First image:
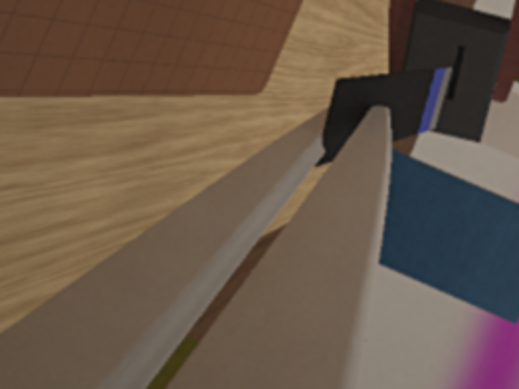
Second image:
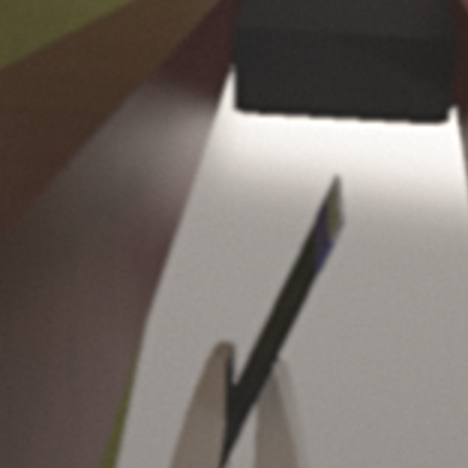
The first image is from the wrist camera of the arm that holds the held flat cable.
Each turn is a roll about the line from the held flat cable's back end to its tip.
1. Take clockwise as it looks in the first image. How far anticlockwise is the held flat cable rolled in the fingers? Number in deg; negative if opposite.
-18.0
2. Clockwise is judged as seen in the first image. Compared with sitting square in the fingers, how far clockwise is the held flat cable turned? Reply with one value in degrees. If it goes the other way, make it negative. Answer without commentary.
18.0
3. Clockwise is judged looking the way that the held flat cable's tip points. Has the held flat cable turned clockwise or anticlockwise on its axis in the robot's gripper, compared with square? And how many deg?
clockwise, 18.0°
